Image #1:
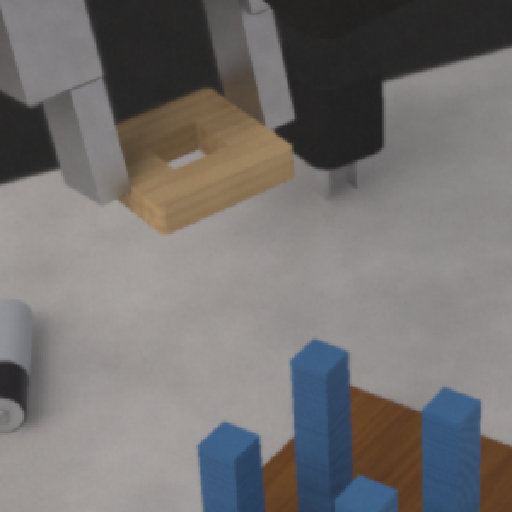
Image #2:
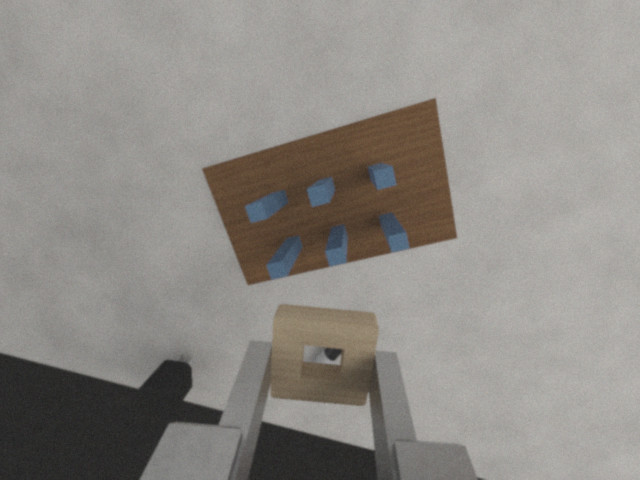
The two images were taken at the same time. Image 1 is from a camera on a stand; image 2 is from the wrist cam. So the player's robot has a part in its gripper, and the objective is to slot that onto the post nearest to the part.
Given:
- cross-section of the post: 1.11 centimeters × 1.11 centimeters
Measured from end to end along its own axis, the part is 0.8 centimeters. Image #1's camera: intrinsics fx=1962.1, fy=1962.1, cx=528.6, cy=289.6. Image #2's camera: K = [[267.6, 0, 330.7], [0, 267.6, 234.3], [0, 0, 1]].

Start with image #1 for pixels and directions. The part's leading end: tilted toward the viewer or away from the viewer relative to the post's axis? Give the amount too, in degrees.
1° away

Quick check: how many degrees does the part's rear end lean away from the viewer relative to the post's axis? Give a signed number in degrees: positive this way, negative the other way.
-1

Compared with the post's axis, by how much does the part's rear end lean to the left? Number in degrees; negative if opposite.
3

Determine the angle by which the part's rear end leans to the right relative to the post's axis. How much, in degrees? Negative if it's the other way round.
-3

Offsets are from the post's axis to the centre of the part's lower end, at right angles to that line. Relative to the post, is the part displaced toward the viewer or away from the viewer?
Away from the viewer

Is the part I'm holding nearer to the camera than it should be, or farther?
It's farther than it should be.

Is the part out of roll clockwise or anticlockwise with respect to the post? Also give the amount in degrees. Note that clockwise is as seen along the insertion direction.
21° clockwise

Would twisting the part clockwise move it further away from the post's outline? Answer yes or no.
Yes

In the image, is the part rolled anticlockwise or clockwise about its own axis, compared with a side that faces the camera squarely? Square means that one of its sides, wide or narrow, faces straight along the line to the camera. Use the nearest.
anticlockwise
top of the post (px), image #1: (228, 440)
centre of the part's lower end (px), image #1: (188, 173)
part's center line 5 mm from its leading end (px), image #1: (186, 155)
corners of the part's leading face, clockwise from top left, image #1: (80, 170), (212, 115), (298, 177), (163, 237)
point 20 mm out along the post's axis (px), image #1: (223, 377)
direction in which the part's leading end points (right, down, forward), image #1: [0.02, 0.80, 0.60]
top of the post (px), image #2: (335, 257)
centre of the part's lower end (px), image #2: (323, 348)
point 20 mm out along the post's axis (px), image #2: (333, 270)
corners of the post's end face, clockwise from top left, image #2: (325, 251), (341, 247), (346, 263), (329, 266)
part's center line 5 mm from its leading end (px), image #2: (322, 357)
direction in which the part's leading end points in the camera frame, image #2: [0.02, -0.30, 0.95]
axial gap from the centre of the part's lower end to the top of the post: 74.1 mm
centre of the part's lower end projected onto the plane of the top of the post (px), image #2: (334, 268)
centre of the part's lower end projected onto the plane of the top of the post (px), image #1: (210, 424)

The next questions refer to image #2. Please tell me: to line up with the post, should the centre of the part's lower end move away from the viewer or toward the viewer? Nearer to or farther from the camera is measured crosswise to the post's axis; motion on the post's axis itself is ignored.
toward

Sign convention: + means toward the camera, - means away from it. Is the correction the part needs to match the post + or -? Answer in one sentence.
The correction is +.
